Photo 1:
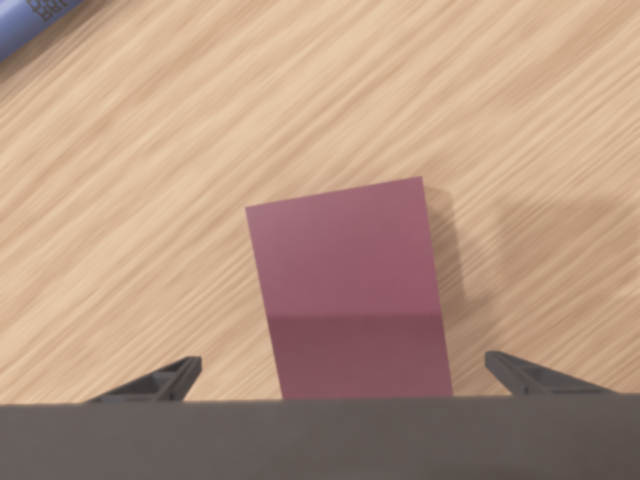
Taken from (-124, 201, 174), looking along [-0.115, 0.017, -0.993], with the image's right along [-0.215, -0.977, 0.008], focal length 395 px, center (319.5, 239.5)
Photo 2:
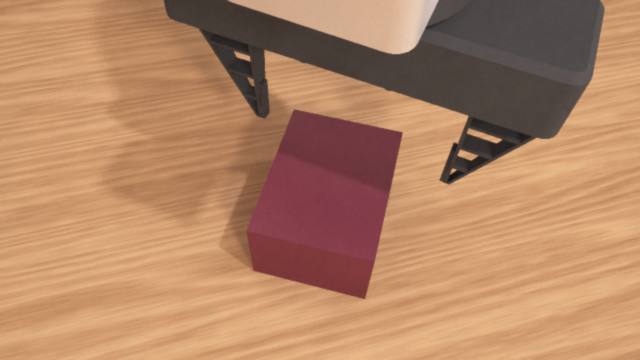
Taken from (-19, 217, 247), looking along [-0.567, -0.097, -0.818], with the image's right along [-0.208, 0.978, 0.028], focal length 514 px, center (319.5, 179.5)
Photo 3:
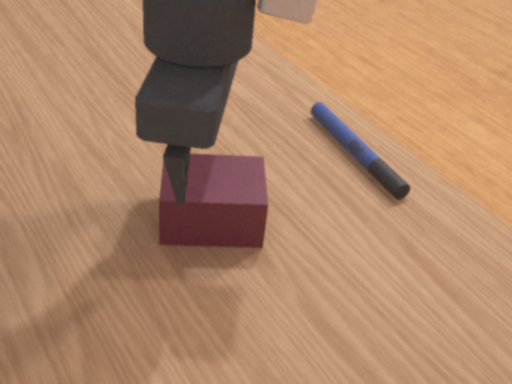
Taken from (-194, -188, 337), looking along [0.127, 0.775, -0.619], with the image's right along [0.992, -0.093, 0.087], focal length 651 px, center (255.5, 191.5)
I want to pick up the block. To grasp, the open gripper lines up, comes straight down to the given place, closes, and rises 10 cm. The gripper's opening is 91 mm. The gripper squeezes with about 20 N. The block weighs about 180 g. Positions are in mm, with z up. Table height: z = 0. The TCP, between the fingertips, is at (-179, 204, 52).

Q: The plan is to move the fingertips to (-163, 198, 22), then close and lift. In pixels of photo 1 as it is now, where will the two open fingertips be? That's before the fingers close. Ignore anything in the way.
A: (228, 289) and (460, 285)

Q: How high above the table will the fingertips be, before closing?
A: 22 mm

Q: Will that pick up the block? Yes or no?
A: Yes

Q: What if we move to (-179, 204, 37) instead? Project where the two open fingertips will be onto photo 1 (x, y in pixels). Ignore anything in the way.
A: (214, 345) and (466, 341)

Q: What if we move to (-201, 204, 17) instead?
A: (239, 378) and (458, 375)

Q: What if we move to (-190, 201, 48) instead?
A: (222, 390) and (494, 385)

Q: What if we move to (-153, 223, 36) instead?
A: (145, 287) and (402, 283)

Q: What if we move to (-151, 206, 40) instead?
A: (185, 275) and (449, 270)

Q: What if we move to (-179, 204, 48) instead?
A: (204, 359) and (479, 354)
